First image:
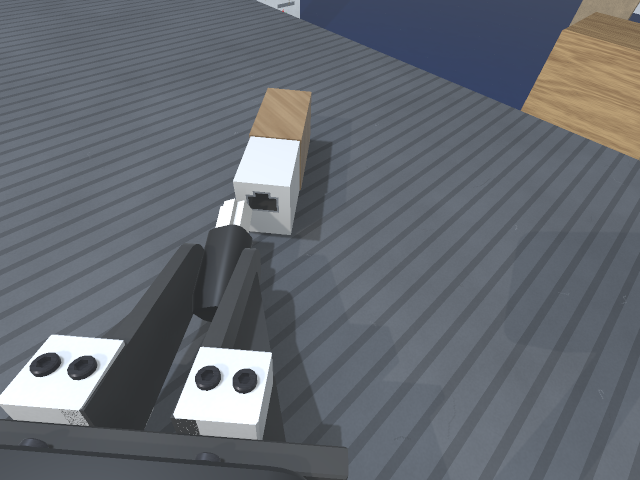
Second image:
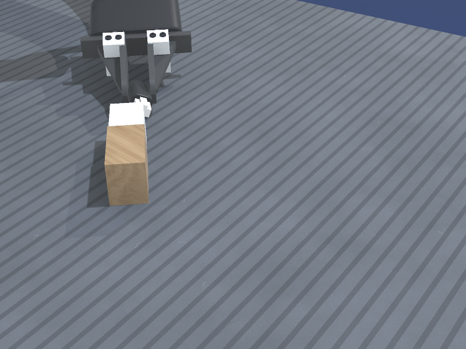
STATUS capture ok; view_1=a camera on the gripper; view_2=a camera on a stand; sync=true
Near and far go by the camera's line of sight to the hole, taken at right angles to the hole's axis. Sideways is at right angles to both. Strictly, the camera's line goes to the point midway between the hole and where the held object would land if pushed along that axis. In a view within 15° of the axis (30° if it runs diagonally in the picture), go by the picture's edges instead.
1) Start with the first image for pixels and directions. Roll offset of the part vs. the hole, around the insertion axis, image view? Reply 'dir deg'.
ccw 22

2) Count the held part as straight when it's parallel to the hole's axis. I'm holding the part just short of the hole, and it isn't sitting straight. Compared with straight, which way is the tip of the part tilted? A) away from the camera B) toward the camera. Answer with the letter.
B

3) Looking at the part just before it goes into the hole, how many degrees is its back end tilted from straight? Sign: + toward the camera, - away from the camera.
-4°

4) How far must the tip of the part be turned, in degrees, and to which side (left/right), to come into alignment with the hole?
6 degrees, right

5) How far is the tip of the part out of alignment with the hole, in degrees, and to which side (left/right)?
6 degrees, left

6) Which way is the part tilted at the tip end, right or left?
Left

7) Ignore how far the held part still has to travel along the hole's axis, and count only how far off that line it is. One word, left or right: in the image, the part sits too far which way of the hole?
left

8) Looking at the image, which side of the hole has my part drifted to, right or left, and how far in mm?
Left, 9.8 mm
